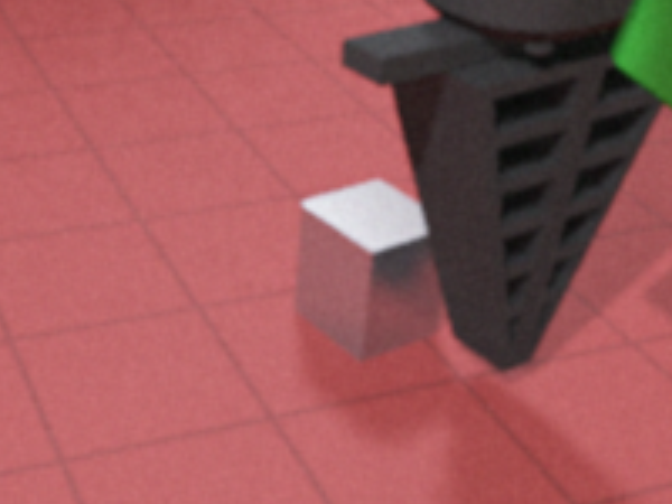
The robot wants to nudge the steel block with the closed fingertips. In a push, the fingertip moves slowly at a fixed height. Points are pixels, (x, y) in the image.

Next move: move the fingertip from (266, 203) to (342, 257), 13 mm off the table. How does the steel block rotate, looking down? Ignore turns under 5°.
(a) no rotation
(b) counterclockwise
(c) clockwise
a
